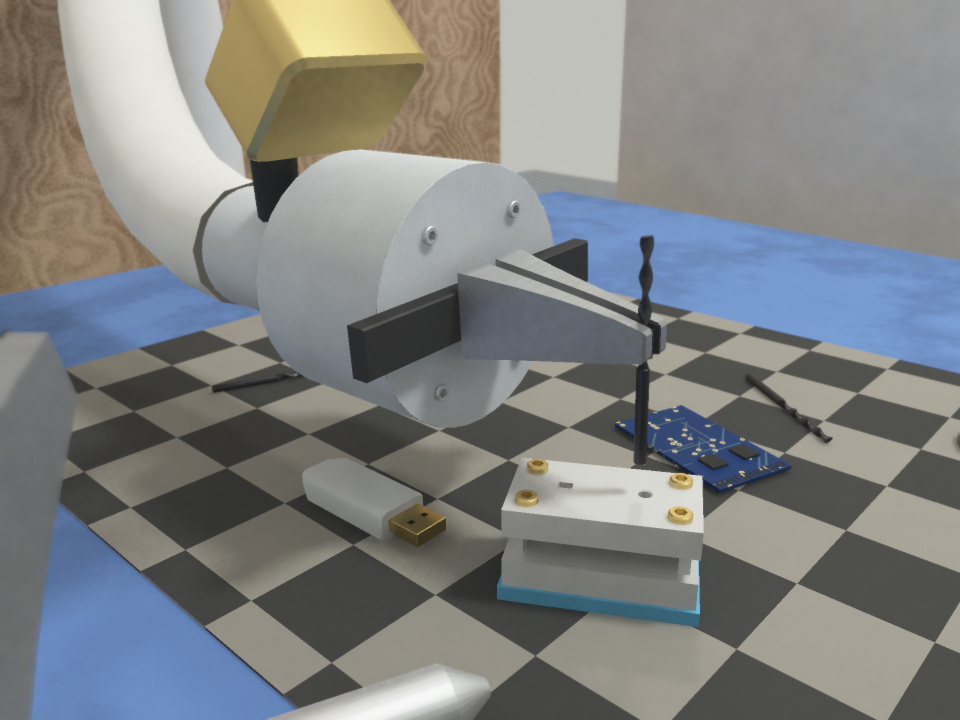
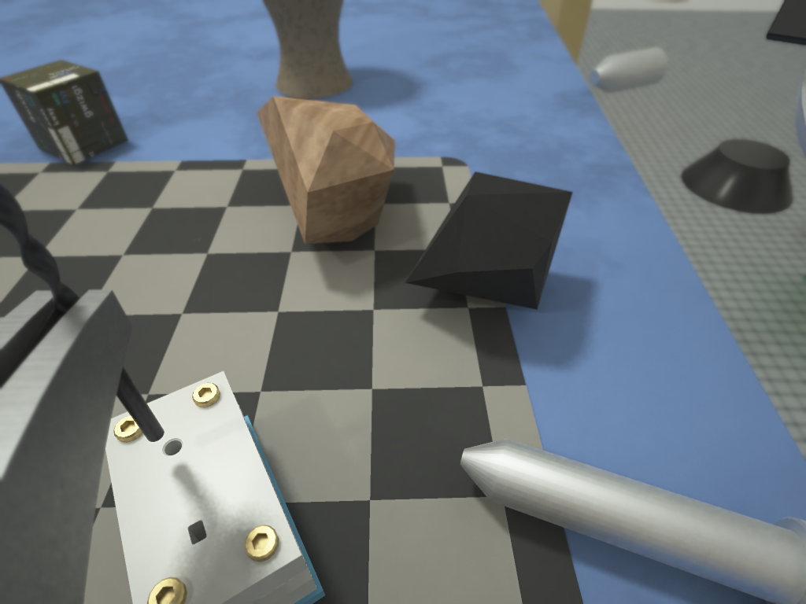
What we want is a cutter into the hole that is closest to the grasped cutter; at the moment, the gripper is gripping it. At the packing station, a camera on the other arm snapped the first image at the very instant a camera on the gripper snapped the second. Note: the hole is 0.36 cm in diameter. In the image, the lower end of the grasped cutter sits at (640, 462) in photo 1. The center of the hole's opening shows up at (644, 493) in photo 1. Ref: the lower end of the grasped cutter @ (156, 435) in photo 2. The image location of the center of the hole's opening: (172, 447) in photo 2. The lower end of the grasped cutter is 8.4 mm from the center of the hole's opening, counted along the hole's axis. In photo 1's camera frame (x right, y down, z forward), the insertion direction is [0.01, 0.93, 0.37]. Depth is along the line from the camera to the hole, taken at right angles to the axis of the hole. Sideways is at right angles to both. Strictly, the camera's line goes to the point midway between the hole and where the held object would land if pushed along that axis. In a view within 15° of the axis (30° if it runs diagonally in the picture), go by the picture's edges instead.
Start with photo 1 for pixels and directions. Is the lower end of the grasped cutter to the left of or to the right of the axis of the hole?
Left
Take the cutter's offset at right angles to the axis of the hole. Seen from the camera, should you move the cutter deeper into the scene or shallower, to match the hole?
Shallower
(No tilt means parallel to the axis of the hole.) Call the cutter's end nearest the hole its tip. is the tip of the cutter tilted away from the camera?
yes
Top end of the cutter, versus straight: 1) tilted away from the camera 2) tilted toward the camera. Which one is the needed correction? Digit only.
1
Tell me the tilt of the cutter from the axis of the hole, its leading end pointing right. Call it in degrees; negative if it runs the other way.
2
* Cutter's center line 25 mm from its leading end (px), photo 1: (642, 373)
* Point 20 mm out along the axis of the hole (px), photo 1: (649, 424)
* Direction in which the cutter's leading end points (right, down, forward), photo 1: [0.05, 0.92, 0.39]
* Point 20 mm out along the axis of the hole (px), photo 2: (135, 394)
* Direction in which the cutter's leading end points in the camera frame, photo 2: [-0.04, 0.70, 0.71]
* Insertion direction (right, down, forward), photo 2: [0.00, 0.71, 0.71]
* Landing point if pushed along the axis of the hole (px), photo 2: (170, 455)
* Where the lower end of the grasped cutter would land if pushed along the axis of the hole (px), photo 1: (638, 491)
